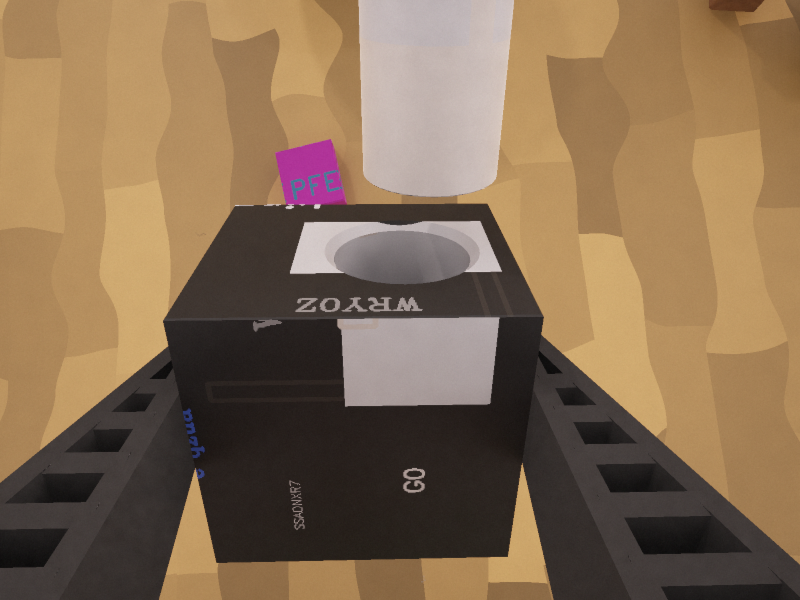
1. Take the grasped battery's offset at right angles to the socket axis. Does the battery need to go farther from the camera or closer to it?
Closer to the camera, by 3.4 mm.

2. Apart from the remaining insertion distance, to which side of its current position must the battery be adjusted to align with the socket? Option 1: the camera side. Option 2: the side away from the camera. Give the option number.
1

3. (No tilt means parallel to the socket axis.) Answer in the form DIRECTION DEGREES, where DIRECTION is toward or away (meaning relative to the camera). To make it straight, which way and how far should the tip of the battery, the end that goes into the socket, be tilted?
toward 3

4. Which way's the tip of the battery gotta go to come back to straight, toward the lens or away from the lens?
Toward

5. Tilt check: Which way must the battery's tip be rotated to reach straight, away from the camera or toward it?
The tip must be rotated 3° toward the camera.

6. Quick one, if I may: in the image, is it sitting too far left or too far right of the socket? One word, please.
right
